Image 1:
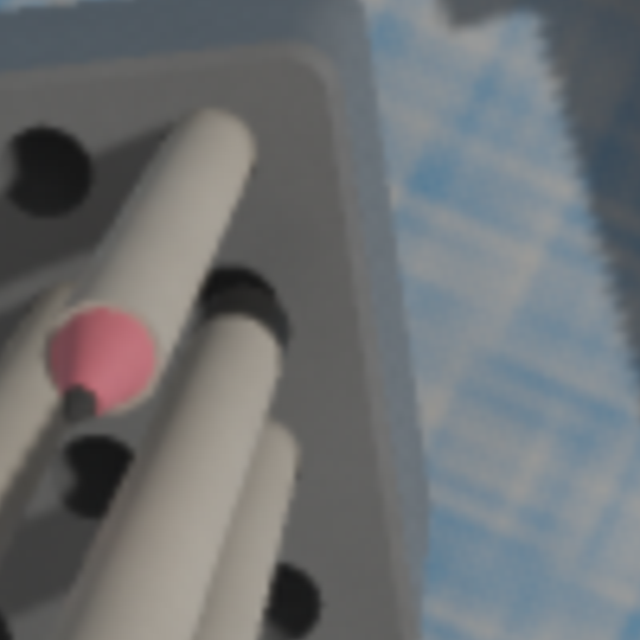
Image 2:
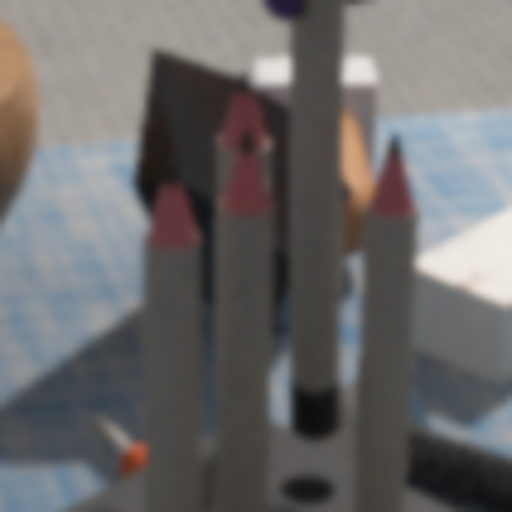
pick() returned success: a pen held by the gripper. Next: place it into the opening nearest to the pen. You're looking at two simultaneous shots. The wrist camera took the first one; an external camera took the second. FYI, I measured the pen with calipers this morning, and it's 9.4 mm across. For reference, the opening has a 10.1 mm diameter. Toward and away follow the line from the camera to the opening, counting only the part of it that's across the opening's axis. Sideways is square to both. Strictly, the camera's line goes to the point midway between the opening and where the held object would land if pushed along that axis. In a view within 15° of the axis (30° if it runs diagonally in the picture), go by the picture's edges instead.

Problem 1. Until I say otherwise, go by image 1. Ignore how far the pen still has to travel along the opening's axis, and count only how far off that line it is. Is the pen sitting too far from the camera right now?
No

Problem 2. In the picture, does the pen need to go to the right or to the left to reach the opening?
It needs to go to the left.

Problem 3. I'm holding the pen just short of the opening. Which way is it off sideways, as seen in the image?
Right.

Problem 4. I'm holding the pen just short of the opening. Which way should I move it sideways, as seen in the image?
Left.
